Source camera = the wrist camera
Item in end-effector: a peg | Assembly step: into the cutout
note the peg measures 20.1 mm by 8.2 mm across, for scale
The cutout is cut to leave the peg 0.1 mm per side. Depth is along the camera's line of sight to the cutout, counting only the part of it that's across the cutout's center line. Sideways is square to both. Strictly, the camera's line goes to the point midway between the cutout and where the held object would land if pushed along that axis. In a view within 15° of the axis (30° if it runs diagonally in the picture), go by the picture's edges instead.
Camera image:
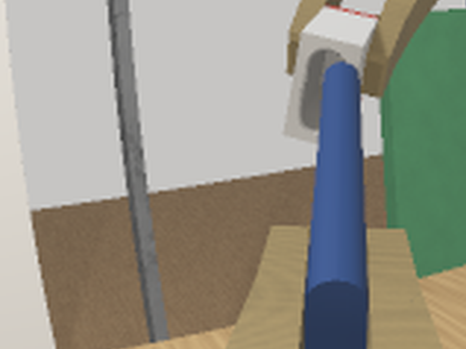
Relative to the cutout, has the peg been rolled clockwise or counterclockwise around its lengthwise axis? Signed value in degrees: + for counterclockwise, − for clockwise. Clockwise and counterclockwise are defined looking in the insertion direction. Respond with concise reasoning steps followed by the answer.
Across its tip, its midline runs from (323, 102) to (358, 103)
Matched to the cutout, that would run from (323, 99) to (358, 106)
So it's rolled about 10° counterclockwise
So: 10
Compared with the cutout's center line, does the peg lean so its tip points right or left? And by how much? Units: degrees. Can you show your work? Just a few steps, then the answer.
Tip at (341, 103)
50 mm back along its center line: (338, 222)
If it were straight, that would be at (286, 207)
The difference has a component of 52.4 px right
At about 6.02 px/mm, that's 52.4 / 6.02 = 8.7 mm
Its back end leans asin(8.7 / 50) = 10° that way, so its tip points left
So: Left, 10°
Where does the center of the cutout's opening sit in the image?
(321, 92)
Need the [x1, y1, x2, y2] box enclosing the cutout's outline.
[299, 50, 344, 132]
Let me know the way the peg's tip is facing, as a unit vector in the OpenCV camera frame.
[0.03, -0.38, 0.93]
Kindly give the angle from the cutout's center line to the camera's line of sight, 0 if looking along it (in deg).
23°
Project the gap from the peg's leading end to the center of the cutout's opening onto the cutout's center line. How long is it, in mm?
1.1 mm
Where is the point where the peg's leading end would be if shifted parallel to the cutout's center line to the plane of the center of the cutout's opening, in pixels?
(341, 101)
